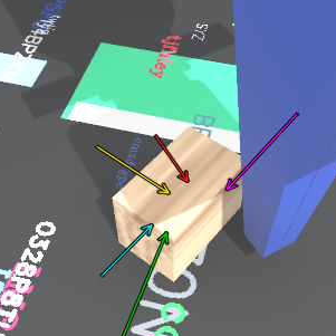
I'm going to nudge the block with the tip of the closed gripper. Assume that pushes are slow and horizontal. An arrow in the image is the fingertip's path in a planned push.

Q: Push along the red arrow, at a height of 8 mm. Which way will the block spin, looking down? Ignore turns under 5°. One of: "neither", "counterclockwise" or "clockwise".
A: clockwise
